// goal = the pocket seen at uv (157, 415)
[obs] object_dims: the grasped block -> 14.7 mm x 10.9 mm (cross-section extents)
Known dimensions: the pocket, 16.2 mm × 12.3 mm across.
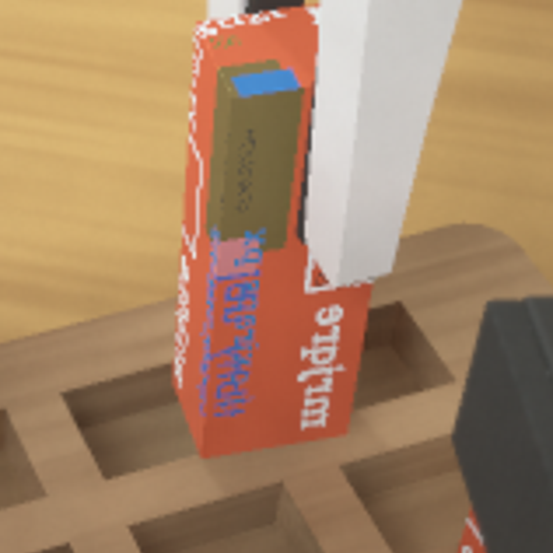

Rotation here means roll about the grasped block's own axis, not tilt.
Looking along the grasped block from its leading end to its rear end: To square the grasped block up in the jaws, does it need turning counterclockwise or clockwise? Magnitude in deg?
clockwise, 6°
